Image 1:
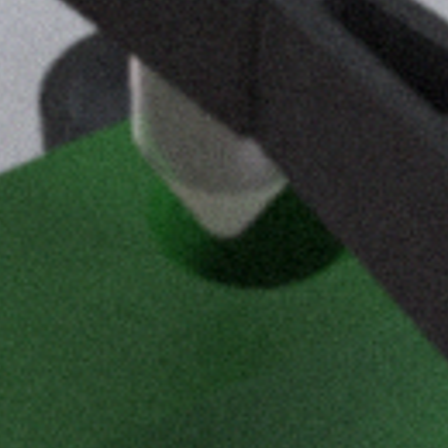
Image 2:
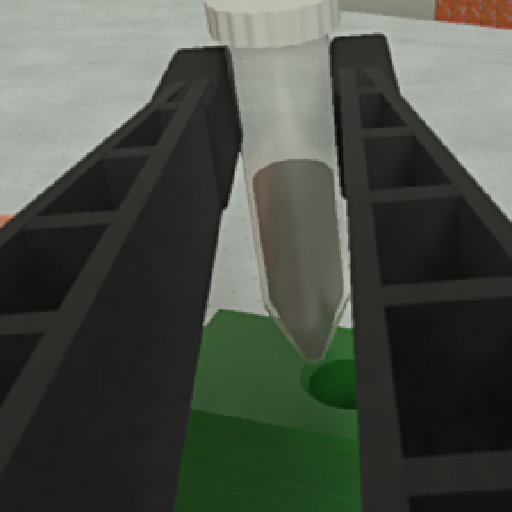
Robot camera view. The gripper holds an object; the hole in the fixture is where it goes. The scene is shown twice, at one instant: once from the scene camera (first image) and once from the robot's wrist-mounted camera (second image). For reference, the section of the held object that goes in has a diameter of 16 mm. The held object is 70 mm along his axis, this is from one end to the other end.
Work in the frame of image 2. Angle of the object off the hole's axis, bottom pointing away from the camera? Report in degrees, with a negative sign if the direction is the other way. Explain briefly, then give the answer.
If it were straight, the object would be seen about 56° from end-on
It's seen about 49° from end-on
Its rear end leans 56 - 49 = 7° closer to the camera, so its bottom points farther from the camera
Answer: 7

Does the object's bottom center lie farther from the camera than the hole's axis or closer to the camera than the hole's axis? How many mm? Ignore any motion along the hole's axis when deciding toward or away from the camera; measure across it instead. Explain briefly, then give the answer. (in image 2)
Image 2: bottom at (313, 356), hole at (351, 376)
Image 1: bottom at (224, 217), hole at (257, 210)
Let g be the gap along the axis, d the offset away from image 2's camera, and s the offset to the right in image 2
s ≈ -7.3 mm
In image 2 it looks 3.4 mm out along the axis: 0.82 g + 0.57 d + 0.02 s = 3.4
In image 1 it looks -2.9 mm across the axis (right is positive): -0.7 d + 0.72 s = -2.9
Solving: g = 6.7 mm, d = -3.4 mm
Answer: 3.4 mm closer

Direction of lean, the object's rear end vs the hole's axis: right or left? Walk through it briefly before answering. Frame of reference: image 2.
Bottom at (313, 356)
50 mm back along its center line: (285, 116)
If it were straight, that would be at (314, 100)
The difference has a component of 26.5 px left
At about 6.07 px/mm, that's 26.5 / 6.07 = 4.4 mm
Its rear end leans asin(4.4 / 50) = 5° that way, so its bottom points right
Answer: Left

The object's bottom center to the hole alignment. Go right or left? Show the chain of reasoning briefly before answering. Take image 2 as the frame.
Bottom at (313, 356), hole at (351, 376)
Gap along the axis ≈ 6.6 mm
Pushed straight in, it lands at (313, 386)
Its miss has a component of 37.6 px left
Scale that way ≈ 5.16 px/mm
Offset = 37.6 / 5.16 = 7.3 mm
Answer: Right
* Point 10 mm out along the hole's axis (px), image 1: (255, 131)
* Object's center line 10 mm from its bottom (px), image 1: (225, 150)
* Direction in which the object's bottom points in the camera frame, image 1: [-0.08, 0.58, 0.81]
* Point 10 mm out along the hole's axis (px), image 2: (352, 331)
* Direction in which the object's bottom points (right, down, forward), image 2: [0.07, 0.90, 0.44]
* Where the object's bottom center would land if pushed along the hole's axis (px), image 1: (227, 269)
